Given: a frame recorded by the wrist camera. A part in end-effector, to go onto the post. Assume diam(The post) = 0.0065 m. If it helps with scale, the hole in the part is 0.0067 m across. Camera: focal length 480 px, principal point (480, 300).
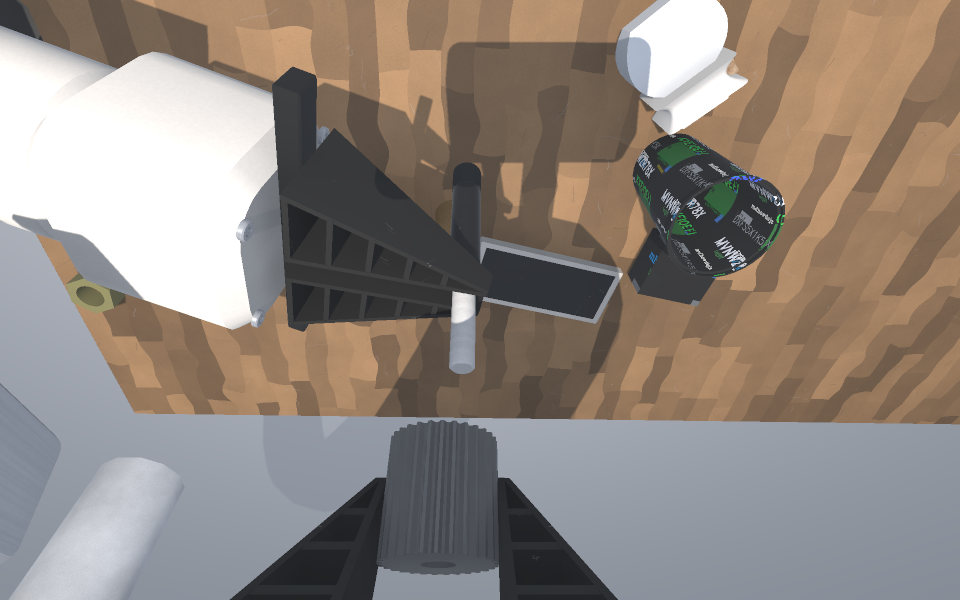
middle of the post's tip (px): (462, 368)
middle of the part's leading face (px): (444, 442)
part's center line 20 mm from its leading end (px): (439, 544)
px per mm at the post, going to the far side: 2.0
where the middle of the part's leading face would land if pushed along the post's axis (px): (448, 360)
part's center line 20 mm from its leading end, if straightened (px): (439, 544)

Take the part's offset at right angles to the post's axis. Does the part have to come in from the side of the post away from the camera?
No

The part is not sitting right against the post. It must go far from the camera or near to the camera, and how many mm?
Far from the camera, by 4 mm.

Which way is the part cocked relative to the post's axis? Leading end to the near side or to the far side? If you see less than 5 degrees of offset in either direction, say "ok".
ok

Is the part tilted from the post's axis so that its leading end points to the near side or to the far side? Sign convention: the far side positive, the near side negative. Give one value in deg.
0.0
